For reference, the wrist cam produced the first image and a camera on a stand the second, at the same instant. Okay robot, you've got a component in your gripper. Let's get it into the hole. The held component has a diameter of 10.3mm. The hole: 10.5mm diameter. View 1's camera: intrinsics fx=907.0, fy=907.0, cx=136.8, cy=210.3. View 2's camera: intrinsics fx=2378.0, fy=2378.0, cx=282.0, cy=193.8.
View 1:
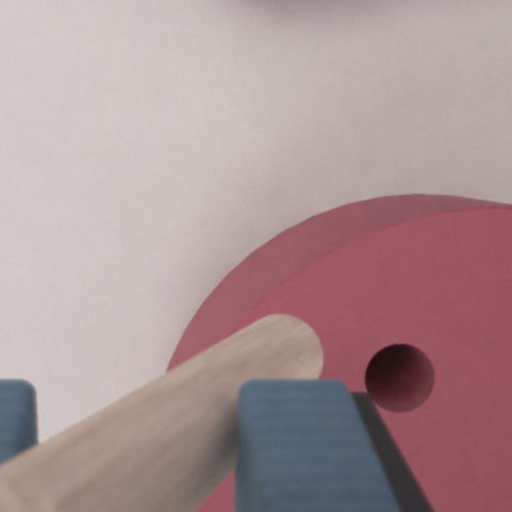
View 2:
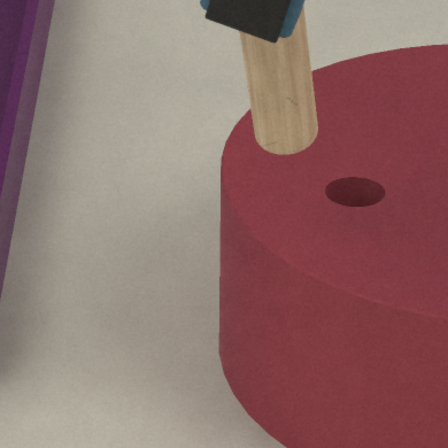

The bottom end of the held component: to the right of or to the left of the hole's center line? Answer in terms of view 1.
Left
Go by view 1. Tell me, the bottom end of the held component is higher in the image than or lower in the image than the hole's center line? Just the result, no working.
Higher
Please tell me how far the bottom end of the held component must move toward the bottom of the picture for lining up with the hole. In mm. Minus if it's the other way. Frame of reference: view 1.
9
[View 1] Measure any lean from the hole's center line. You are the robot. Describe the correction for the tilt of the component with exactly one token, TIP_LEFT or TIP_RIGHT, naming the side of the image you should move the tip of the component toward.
TIP_LEFT
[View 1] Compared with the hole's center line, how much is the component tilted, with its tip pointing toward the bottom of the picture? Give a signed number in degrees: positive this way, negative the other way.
2
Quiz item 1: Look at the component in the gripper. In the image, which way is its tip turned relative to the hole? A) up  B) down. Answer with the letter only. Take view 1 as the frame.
B
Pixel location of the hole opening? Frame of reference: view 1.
(399, 378)
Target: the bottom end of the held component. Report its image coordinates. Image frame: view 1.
(281, 355)
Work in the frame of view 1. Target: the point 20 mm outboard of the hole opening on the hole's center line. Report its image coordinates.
(445, 418)
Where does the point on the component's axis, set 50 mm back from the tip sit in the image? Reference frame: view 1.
(130, 474)
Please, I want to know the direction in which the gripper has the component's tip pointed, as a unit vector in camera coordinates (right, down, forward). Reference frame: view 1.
[0.37, -0.03, 0.93]
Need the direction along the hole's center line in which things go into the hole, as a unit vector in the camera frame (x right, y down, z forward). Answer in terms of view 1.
[0.00, -0.07, 1.00]
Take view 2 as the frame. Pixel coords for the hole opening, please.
(355, 191)
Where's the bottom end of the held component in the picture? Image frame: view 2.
(286, 130)
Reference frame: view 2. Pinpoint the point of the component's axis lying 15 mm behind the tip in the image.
(278, 67)
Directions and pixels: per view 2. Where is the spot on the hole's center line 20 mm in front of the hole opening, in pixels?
(359, 88)
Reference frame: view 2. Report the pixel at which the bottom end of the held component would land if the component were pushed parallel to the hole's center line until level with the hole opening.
(283, 247)
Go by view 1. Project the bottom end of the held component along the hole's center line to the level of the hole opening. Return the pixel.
(258, 321)
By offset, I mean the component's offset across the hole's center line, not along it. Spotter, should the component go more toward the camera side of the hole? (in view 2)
No
